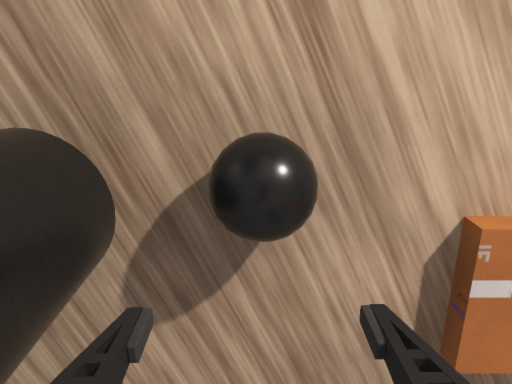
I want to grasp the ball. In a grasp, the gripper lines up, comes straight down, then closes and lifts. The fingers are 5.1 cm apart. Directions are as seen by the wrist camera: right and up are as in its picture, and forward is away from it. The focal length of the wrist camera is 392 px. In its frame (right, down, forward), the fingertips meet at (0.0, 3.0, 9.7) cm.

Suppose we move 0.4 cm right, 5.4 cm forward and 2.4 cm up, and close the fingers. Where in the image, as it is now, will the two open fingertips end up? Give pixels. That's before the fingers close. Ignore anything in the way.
(199, 207) and (332, 206)

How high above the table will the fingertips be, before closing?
4.0 cm

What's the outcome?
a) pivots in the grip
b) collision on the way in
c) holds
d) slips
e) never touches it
d

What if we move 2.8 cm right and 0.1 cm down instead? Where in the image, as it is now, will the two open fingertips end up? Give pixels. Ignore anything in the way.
(266, 320) and (472, 317)

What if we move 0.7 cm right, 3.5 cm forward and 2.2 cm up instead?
(202, 217) and (353, 215)

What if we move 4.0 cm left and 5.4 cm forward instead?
(86, 270) and (219, 268)

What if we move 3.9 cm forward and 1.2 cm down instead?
(182, 313) and (329, 311)

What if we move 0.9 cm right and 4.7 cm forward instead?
(210, 274) and (349, 272)

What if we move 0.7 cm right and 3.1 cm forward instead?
(198, 285) and (354, 283)

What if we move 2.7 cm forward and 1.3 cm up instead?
(175, 248) and (337, 246)

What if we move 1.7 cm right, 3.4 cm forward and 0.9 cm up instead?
(229, 255) and (382, 253)
